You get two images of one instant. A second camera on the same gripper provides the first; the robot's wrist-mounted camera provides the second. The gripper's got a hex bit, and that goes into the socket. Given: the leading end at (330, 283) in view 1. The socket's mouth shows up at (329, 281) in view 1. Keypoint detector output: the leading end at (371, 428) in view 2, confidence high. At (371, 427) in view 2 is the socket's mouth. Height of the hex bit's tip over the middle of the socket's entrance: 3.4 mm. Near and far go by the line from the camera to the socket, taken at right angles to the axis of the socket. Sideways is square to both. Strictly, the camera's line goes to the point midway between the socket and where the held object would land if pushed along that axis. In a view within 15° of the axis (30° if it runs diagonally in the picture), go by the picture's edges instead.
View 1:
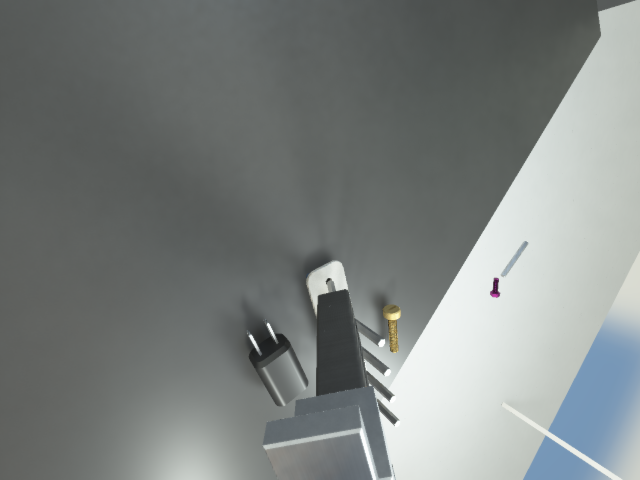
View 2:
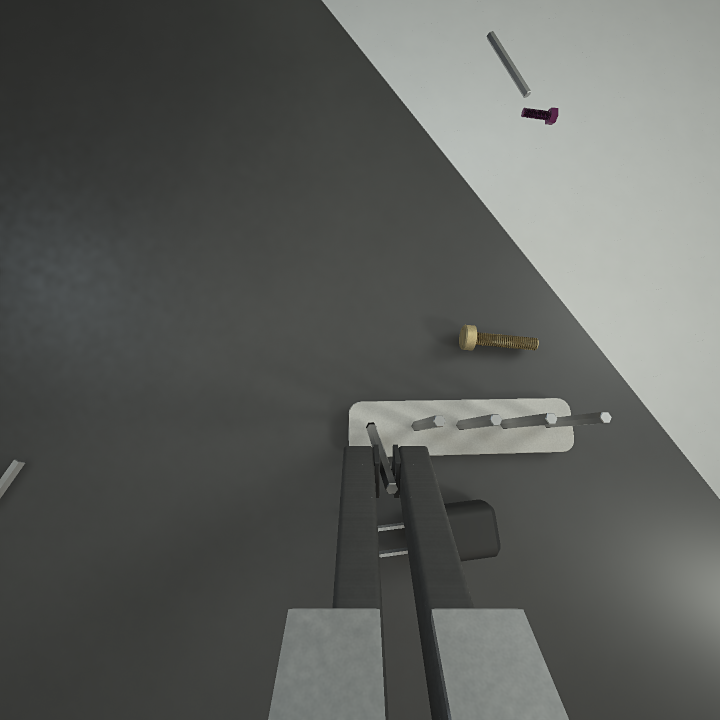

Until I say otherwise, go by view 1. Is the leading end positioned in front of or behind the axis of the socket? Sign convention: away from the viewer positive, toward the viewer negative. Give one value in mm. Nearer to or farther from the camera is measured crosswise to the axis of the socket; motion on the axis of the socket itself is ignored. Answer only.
-0.6
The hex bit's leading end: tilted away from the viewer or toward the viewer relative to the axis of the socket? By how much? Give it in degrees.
away, 15°
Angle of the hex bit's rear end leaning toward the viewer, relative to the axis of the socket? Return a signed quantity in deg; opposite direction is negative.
15
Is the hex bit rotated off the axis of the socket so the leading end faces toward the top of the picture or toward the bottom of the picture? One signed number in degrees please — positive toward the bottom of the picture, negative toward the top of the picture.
-24
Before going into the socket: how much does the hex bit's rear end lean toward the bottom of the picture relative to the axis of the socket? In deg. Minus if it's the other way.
24
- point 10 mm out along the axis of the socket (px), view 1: (336, 286)
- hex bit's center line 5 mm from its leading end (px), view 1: (331, 287)
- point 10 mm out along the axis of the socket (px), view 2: (372, 426)
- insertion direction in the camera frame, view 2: [-0.07, 0.21, 0.98]
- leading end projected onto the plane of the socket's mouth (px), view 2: (371, 428)
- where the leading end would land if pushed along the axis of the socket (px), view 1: (327, 281)
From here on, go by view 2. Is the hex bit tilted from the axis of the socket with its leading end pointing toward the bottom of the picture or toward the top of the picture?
up
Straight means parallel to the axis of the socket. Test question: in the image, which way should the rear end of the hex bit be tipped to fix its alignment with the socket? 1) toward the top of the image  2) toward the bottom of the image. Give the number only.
1
